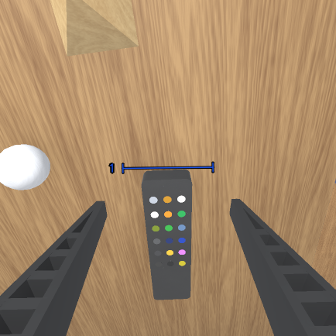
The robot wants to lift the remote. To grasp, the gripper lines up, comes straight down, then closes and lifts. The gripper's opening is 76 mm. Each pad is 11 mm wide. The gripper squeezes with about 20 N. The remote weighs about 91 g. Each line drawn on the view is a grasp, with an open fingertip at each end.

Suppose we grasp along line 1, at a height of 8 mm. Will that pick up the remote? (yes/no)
no
